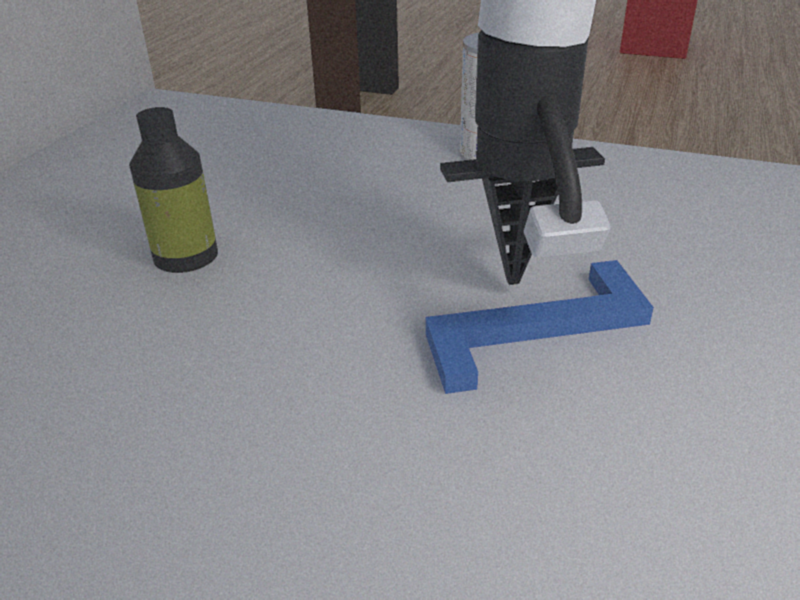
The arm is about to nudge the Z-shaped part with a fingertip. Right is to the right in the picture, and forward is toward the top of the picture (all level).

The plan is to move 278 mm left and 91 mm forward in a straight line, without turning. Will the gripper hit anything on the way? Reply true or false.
true
